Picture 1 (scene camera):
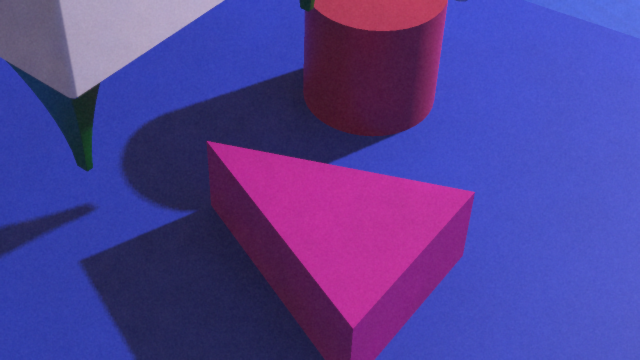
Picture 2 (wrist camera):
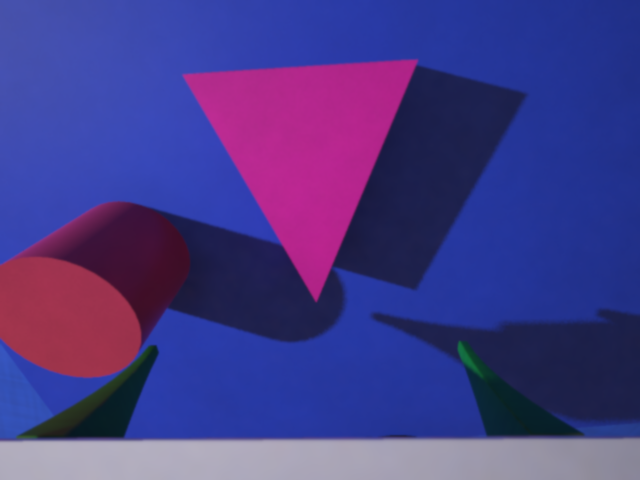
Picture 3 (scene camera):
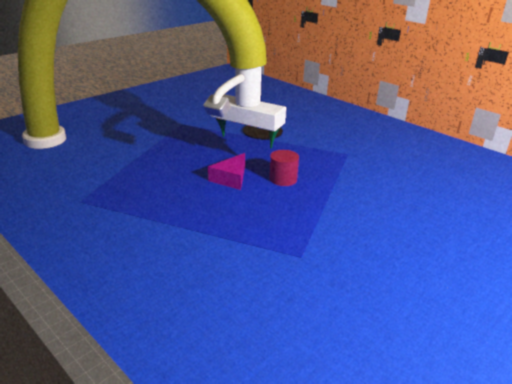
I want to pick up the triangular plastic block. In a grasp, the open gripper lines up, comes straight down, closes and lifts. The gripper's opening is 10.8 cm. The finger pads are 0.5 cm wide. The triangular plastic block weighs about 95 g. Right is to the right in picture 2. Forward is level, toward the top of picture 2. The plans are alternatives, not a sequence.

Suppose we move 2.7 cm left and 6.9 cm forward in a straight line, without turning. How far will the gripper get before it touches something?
All the way

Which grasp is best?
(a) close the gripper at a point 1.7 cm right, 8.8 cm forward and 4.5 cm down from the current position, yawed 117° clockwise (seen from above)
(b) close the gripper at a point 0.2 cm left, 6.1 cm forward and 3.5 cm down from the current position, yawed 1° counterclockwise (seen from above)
(b)

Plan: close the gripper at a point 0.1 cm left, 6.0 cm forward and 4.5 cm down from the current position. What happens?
It's held firmly, and lifts cleanly.

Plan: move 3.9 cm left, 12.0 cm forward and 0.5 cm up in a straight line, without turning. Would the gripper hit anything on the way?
No

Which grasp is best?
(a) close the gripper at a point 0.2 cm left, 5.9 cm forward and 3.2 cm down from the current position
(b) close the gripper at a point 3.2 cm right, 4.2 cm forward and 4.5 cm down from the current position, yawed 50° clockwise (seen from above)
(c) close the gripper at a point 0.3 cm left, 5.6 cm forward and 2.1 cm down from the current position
(a)

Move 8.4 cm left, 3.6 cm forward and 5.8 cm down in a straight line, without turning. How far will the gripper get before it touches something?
About 1.0 cm

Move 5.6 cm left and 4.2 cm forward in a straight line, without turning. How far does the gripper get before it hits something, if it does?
All the way

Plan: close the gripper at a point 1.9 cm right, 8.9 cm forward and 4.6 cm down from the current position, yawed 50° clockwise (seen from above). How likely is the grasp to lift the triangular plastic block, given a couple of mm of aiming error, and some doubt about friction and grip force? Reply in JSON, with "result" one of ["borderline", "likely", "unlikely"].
{"result": "borderline"}
